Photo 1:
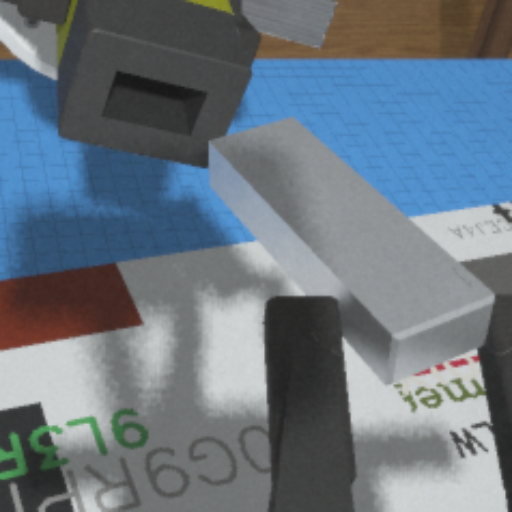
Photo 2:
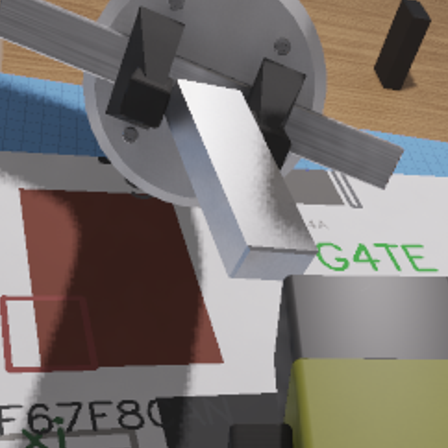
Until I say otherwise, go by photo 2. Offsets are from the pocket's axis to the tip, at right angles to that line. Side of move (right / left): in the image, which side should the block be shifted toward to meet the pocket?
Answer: Right
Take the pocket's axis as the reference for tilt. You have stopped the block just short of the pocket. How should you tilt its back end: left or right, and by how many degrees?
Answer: Right, 13°
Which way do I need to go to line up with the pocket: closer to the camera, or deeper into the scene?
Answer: Deeper into the scene.
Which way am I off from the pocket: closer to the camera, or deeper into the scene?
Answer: Closer to the camera.
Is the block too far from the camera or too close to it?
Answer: Too close to the camera, by 6.6 mm.
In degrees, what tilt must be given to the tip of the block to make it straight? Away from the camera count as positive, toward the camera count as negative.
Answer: -14°
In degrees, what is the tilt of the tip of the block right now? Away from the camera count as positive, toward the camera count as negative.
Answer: +14°
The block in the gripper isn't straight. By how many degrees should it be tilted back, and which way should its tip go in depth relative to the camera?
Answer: 14°, tip toward the camera
